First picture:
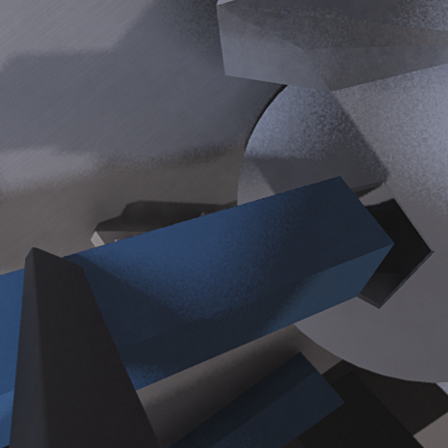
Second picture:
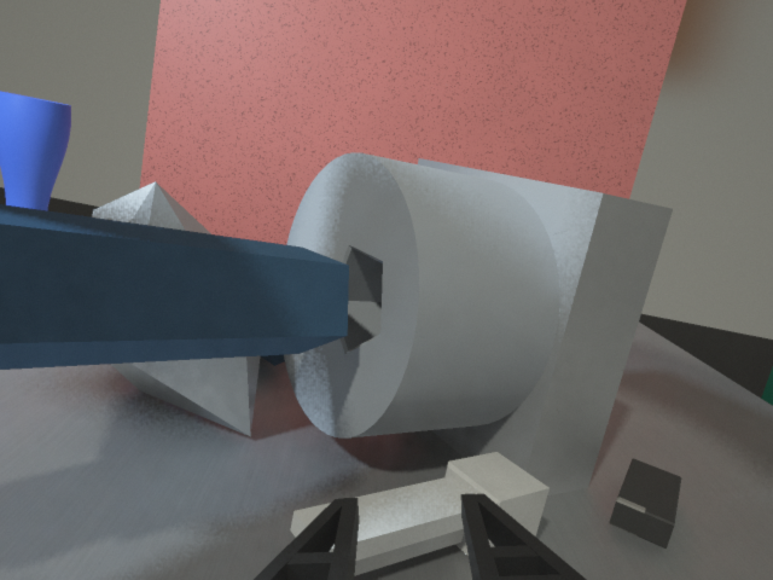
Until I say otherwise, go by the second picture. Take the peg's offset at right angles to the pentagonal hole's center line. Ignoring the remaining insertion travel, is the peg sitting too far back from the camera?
Yes.
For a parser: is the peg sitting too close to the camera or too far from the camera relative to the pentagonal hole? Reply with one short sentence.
It is too far from the camera.
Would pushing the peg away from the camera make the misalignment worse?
Yes
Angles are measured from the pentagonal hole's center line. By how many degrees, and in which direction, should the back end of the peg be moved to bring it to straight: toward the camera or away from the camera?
19°, away from the camera
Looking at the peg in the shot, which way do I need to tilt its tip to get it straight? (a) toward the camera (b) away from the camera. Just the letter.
a
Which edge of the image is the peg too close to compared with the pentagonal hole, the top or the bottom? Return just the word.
bottom
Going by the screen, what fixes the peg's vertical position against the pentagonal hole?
Bring it higher
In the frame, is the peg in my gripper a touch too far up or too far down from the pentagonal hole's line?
down
